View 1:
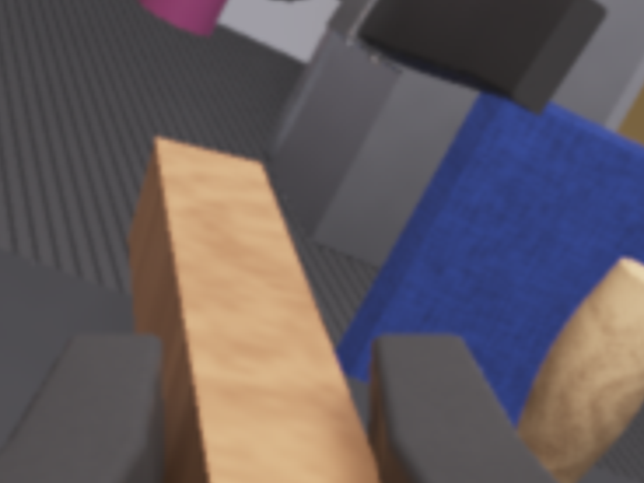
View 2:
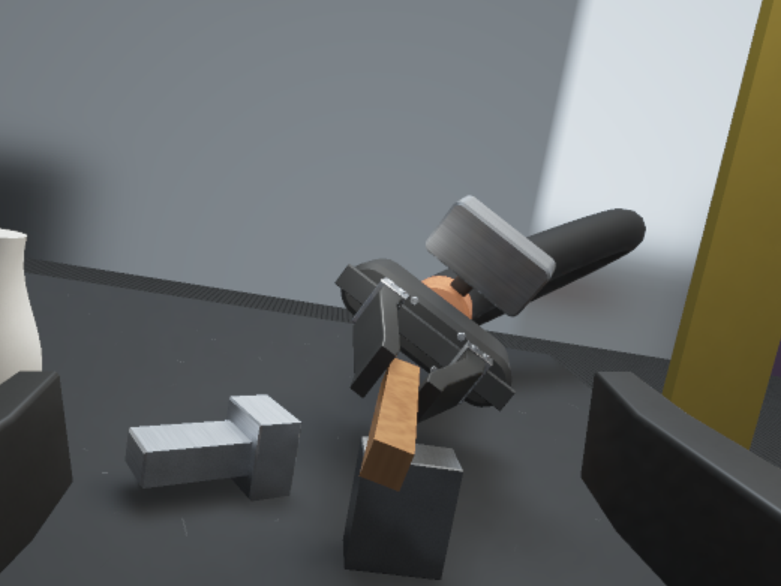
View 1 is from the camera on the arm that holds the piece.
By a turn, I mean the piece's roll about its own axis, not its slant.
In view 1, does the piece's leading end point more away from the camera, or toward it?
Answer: away

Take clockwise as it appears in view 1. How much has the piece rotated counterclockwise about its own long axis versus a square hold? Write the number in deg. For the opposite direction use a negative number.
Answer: -15.6
